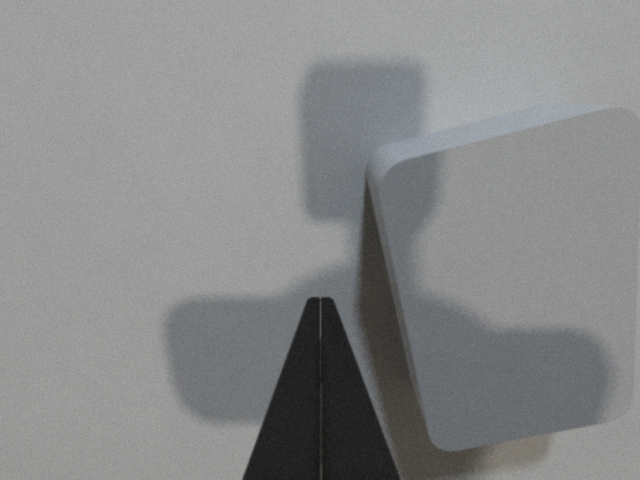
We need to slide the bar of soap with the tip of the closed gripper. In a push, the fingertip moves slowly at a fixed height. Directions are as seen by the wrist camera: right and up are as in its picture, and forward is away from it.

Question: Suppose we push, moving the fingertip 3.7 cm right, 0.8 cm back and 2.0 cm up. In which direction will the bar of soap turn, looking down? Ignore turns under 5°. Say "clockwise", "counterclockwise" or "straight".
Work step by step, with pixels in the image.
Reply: The push goes from [320, 304] to [466, 227].
In the image, it goes mostly right.
The center of mass is at [497, 285].
The push's line passes above the center of mass.
Pushing right, above the center of mass, turns it clockwise.
Answer: clockwise

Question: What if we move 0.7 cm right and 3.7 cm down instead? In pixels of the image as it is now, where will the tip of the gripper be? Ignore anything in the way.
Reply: [347, 440]
